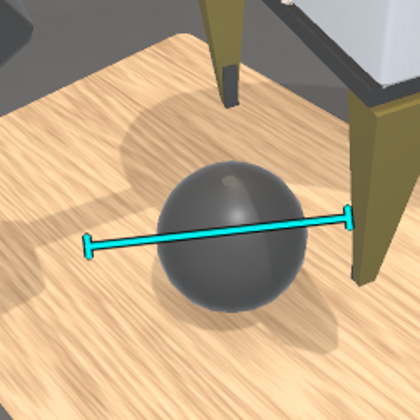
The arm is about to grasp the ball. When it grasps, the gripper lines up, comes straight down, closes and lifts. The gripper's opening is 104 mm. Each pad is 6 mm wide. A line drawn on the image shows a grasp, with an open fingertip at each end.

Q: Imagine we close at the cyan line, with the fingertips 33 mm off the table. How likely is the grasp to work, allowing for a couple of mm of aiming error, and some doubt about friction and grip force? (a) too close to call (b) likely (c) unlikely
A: b
